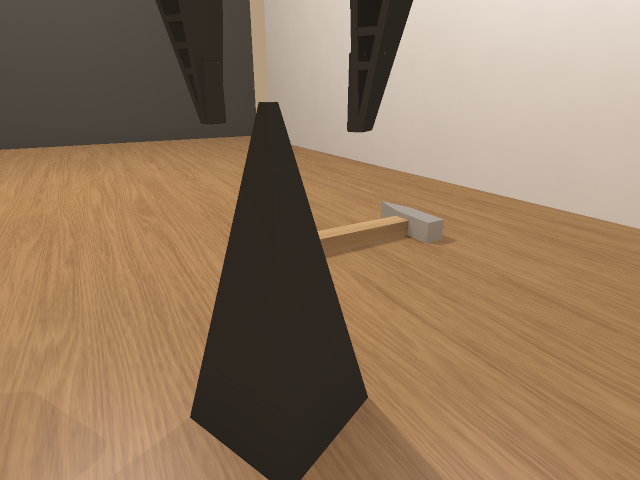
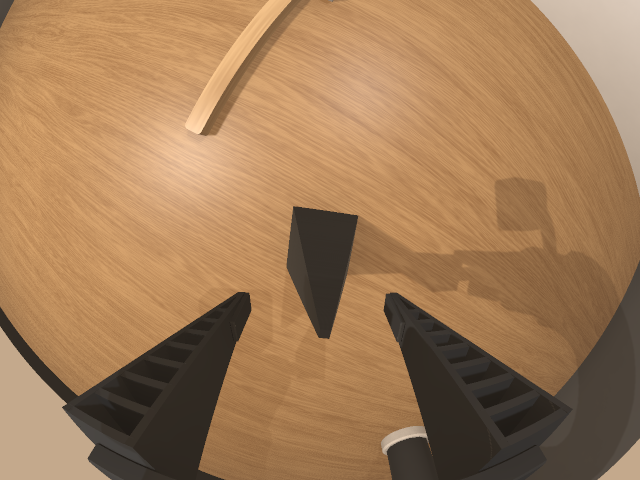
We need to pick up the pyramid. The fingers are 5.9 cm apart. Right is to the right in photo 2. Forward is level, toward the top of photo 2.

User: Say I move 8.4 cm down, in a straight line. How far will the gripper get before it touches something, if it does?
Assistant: About 7.3 cm
